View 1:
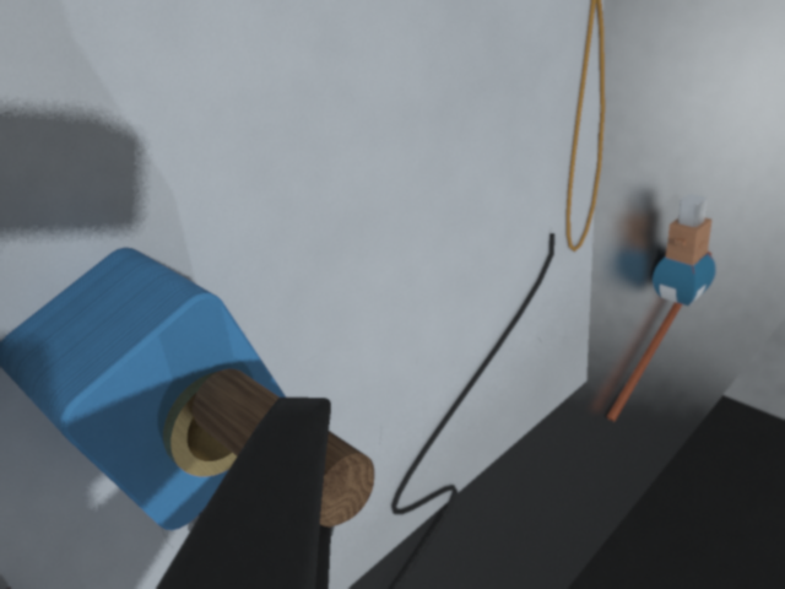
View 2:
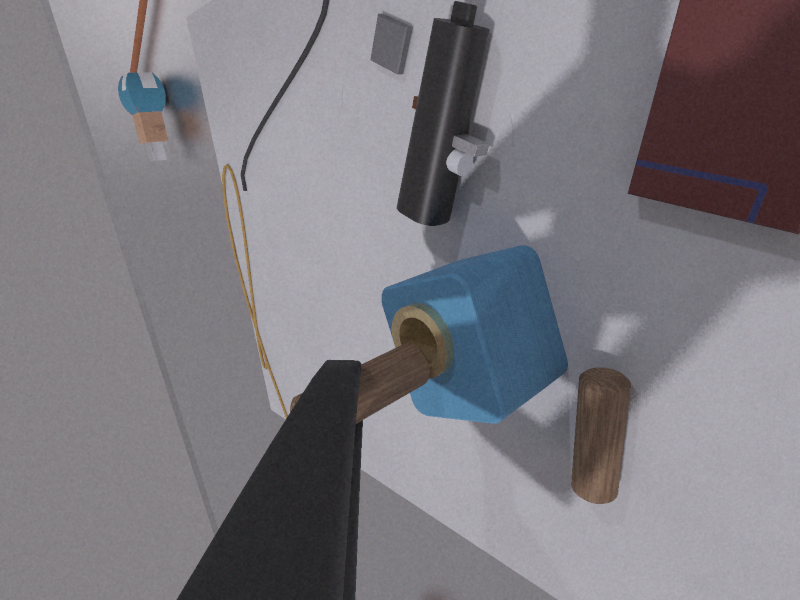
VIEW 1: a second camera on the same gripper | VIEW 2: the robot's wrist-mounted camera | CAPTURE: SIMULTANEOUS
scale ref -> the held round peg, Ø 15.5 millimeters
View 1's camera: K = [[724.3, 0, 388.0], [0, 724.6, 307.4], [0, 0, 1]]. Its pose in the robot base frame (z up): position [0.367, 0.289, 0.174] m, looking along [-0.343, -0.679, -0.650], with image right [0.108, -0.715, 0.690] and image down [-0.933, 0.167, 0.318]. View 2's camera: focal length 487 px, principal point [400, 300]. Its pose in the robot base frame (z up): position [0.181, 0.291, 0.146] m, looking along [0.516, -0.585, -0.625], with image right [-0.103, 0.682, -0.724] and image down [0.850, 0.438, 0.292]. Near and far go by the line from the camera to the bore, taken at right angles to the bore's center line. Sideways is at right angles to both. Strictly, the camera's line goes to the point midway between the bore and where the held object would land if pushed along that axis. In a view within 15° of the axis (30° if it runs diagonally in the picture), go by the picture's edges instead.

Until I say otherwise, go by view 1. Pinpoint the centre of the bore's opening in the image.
[221, 427]
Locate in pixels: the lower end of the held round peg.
[219, 397]
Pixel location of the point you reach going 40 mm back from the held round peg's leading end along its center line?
[329, 478]
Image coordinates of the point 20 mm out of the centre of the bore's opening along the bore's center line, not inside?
[270, 465]
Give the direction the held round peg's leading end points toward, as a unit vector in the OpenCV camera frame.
[-0.69, -0.32, 0.65]
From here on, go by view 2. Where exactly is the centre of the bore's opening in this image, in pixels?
[417, 342]
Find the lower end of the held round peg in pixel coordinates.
[416, 362]
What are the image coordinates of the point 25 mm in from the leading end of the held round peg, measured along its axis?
[359, 392]
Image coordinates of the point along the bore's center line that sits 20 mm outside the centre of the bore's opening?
[372, 364]
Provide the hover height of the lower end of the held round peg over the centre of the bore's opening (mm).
0 mm
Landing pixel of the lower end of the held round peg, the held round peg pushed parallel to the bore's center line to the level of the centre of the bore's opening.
[416, 362]
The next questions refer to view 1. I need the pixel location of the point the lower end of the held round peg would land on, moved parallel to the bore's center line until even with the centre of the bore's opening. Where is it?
[219, 397]
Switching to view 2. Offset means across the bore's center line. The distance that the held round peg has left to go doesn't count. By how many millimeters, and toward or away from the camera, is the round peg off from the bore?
6 mm away from the camera.
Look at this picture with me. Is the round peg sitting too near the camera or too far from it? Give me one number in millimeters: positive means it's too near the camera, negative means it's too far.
-6 mm
